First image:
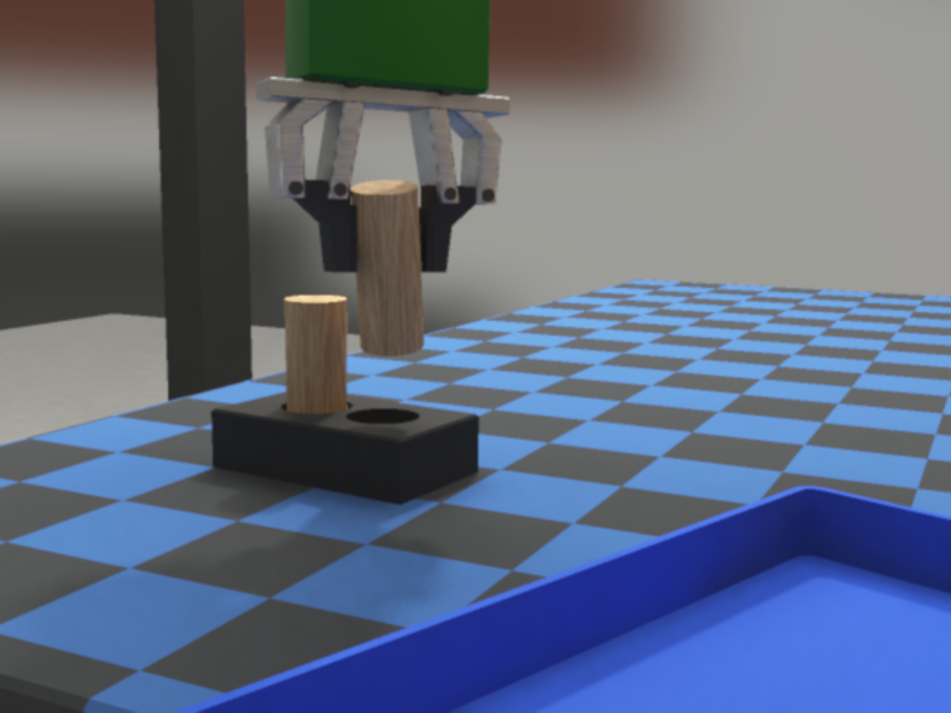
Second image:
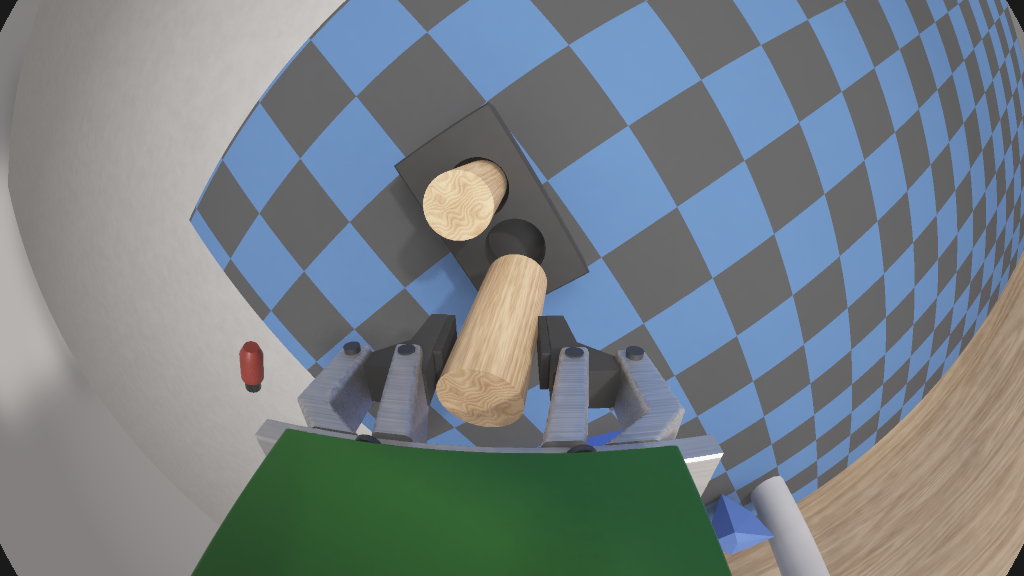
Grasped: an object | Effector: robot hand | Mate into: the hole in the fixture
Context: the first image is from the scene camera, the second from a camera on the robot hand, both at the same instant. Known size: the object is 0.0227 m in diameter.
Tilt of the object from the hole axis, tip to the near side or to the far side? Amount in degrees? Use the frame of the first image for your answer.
11 deg to the far side
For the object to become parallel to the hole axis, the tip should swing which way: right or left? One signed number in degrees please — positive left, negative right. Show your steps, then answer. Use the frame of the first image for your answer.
Tip at x=392, y=345
50 mm back along its center line: x=385, y=207
If it were straight, that would be at x=392, y=203
The difference has a component of 7.0 px left
At about 2.91 px/mm, that's 7.0 / 2.91 = 2.4 mm
Its tail end leans asin(2.4 / 50) = 3° that way, so its tip points right
=> 3
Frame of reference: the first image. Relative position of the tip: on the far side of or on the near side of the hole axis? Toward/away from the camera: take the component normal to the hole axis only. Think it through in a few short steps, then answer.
The first image: tip at x=392, y=345, hole at x=382, y=416
The second image: tip at x=516, y=281, hole at x=515, y=248
Let g be the gap along the axis, d the offset away from the first image's camera, and s the offset to the right in the first image
s ≈ 3.5 mm
In the first image it looks 25.3 mm out along the axis: 0.98 g + 0.22 d = 25.3
In the second image it looks 11.9 mm out along the axis: 0.3 g - 0.93 d + 0.23 s = 11.9
Solving: g = 26.6 mm, d = -3.4 mm
=> near side
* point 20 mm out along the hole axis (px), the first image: x=382, y=361
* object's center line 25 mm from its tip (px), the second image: x=503, y=322
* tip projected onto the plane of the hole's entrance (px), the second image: x=519, y=258
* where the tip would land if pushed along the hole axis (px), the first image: x=392, y=418
